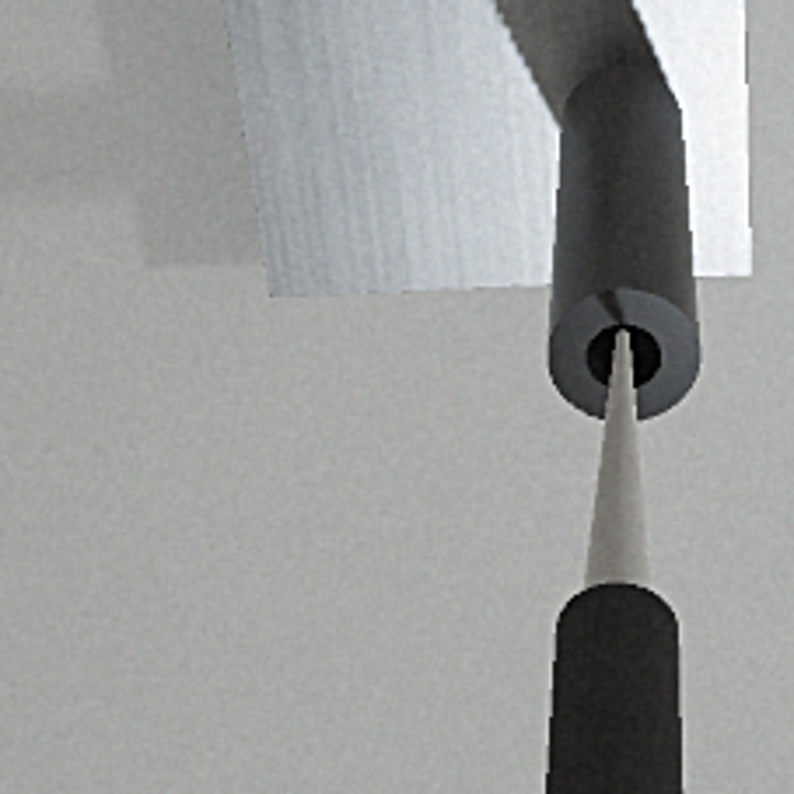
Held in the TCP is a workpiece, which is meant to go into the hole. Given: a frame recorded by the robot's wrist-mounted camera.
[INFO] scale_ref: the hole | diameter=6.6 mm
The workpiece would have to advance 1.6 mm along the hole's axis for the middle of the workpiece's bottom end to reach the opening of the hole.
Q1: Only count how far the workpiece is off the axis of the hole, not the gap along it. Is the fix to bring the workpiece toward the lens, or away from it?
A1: Away from the lens, 3.1 mm.
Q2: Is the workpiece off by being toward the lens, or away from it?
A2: Toward the lens, 3.1 mm.
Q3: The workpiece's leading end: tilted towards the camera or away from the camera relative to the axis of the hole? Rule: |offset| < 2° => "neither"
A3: neither
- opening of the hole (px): (623, 357)
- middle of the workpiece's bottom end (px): (622, 335)
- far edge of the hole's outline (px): (623, 389)
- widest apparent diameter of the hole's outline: 76 px
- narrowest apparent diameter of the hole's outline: 65 px
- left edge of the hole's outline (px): (585, 357)
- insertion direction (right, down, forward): [0.01, -0.48, 0.88]
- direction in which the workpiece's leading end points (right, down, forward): [0.03, -0.50, 0.87]
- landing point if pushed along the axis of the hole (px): (622, 326)
